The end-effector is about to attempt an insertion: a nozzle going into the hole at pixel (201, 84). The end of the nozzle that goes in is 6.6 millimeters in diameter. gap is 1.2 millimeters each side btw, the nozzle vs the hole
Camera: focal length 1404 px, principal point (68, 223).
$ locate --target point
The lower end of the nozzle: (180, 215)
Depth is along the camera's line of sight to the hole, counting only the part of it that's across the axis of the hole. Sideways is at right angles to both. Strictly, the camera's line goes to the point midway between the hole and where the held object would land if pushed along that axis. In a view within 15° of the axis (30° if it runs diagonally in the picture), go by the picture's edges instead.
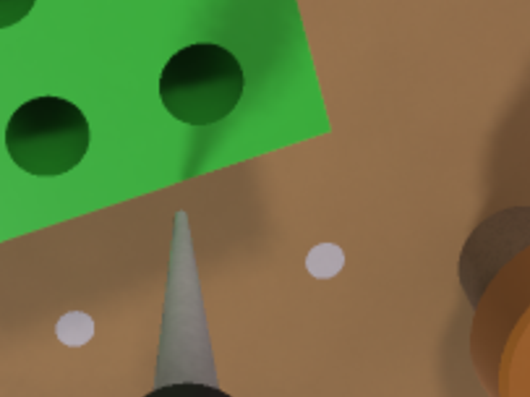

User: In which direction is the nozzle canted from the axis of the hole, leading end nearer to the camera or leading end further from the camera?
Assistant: nearer
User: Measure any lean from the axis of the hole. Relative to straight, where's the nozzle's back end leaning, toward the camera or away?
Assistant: It's leaning away from the camera.
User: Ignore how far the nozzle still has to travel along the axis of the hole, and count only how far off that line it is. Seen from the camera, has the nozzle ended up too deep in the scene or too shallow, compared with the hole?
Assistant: Too deep
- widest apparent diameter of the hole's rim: 86 px
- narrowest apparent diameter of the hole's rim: 80 px
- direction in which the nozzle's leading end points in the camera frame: [0.04, -0.62, 0.78]
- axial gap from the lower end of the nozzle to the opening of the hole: 4 mm
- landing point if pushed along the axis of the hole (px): (175, 203)
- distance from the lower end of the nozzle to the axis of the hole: 13 mm
